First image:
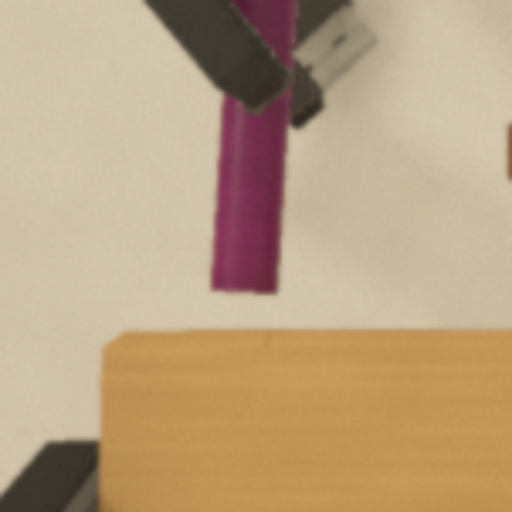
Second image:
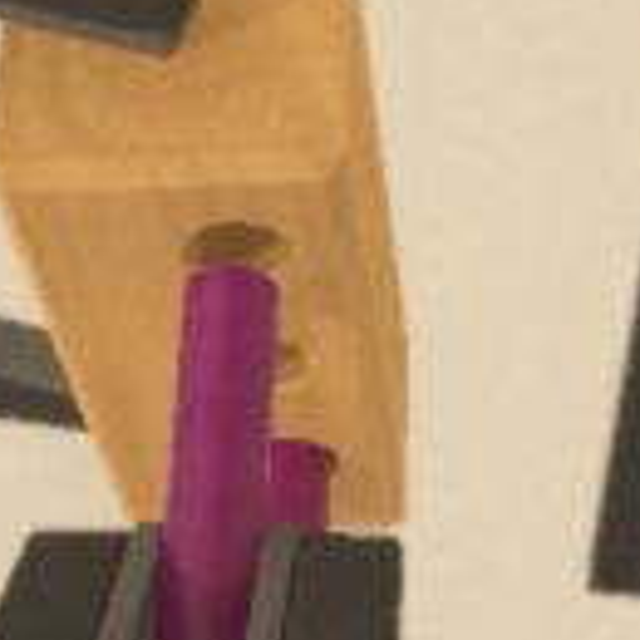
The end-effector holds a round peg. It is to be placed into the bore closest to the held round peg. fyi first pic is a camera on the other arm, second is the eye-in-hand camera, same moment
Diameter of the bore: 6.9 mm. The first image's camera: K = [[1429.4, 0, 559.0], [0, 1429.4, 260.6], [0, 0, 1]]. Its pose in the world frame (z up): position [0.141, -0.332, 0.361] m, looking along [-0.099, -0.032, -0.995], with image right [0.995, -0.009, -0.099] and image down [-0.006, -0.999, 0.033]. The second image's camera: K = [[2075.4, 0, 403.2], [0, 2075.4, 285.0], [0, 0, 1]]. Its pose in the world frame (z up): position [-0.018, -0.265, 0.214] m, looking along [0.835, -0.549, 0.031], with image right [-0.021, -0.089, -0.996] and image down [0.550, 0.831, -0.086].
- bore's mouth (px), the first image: [255, 330]
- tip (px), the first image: [244, 293]
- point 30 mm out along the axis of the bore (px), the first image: [257, 15]
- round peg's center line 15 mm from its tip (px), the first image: [254, 135]
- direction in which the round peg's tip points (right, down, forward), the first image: [-0.05, 1.00, -0.03]
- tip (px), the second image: [231, 289]
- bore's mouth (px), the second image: [239, 254]
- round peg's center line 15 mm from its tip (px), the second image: [217, 494]
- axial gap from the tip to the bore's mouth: 3.5 mm
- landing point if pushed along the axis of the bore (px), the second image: [235, 246]
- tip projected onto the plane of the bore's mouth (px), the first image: [243, 330]
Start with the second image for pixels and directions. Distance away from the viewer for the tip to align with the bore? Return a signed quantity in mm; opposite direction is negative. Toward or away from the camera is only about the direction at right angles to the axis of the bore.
1.0
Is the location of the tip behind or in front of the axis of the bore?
in front
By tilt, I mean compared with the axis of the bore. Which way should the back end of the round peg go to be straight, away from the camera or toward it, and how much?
Toward the camera, 3 degrees.
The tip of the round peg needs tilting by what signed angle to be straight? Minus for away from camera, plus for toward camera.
-3°
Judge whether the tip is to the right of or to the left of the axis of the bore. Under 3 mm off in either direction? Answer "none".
none
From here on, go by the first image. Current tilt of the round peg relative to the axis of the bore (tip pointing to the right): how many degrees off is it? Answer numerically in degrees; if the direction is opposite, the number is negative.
-3
